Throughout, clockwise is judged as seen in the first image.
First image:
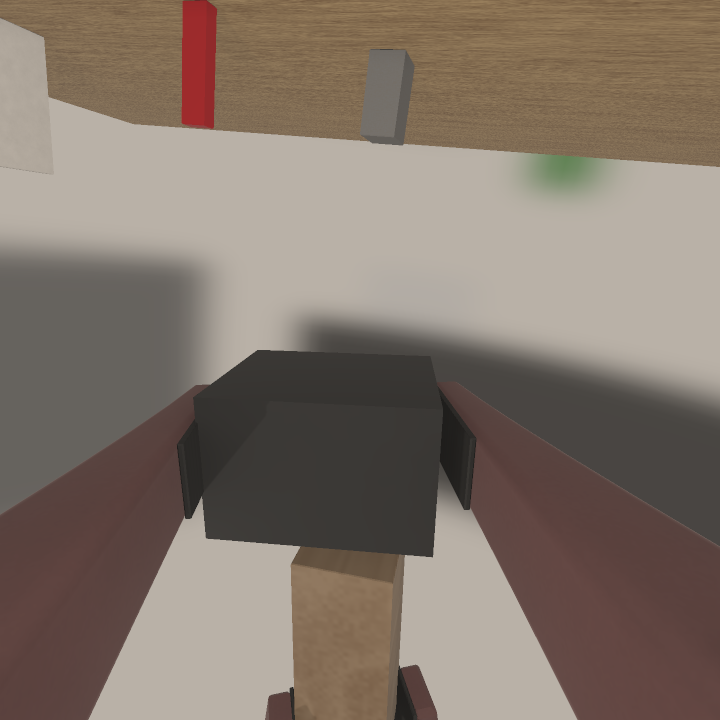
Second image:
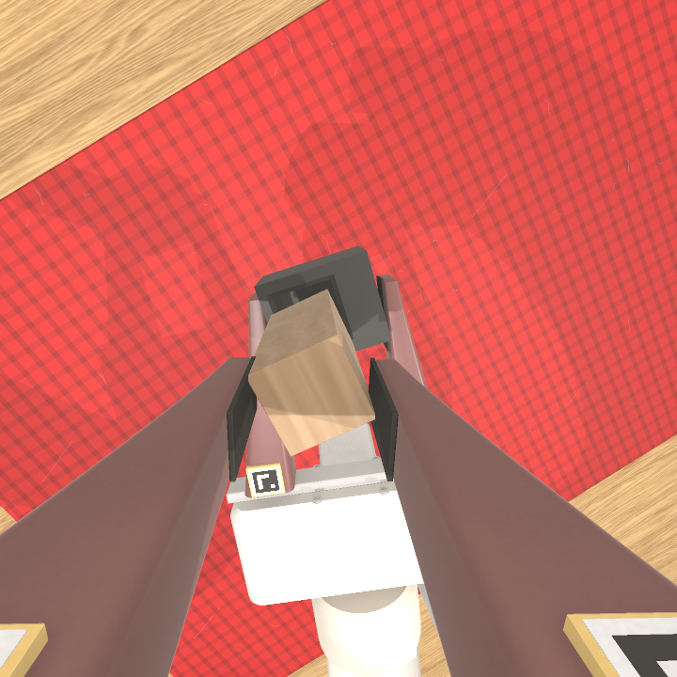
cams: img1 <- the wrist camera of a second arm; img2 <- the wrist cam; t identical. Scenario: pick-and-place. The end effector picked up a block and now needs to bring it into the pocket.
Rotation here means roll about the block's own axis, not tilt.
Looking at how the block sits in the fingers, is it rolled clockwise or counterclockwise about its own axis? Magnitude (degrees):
27° clockwise
